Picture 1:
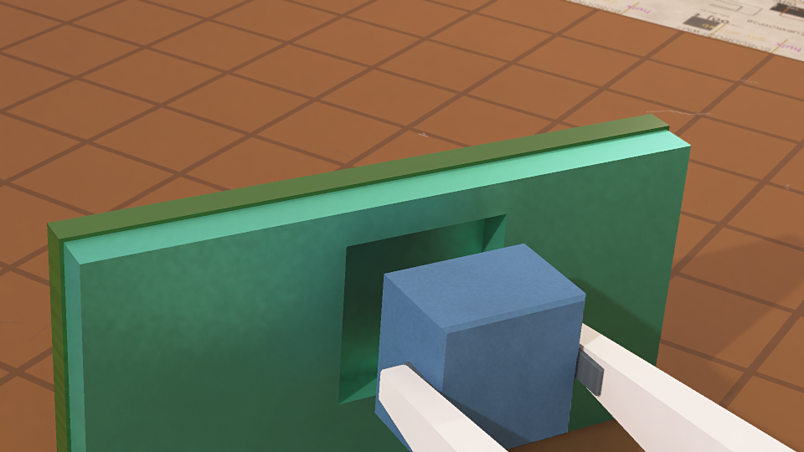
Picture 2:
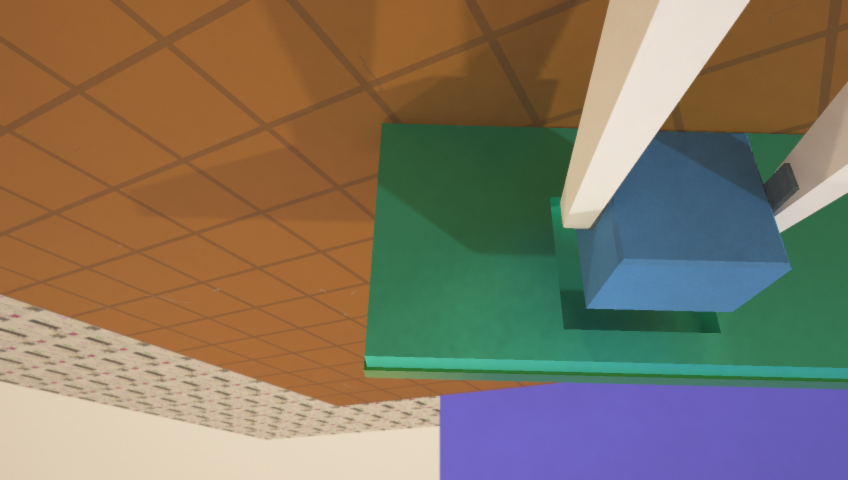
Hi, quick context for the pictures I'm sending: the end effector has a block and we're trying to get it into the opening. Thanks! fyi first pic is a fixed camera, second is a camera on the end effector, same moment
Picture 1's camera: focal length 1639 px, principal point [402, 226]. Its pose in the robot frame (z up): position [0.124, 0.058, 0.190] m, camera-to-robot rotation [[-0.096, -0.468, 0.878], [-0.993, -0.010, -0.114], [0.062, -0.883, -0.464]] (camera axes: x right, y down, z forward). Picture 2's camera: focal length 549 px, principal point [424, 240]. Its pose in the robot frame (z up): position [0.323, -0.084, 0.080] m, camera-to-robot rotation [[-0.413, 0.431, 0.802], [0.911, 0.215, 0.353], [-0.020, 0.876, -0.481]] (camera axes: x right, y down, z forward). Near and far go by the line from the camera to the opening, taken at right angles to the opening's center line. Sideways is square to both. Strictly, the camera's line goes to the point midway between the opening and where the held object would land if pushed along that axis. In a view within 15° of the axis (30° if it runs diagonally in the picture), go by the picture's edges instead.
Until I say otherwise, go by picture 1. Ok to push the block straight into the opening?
Yes. It's lined up and straight, so guide it straight in.
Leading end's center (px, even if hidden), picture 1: [447, 326]
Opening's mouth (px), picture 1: [422, 309]
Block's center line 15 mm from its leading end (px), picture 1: [485, 362]
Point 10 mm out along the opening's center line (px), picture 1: [446, 332]
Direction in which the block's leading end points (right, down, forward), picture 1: [-0.48, -0.43, 0.76]
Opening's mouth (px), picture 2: [629, 260]
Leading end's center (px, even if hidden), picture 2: [645, 247]
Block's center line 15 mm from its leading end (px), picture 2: [670, 214]
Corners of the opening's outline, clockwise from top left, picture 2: [549, 196], [687, 200], [721, 333], [563, 329]
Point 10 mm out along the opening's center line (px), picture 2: [644, 242]
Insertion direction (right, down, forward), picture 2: [-0.02, 0.48, 0.88]
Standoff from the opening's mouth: 10 mm
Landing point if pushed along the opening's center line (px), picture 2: [630, 266]
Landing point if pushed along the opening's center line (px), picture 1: [423, 303]
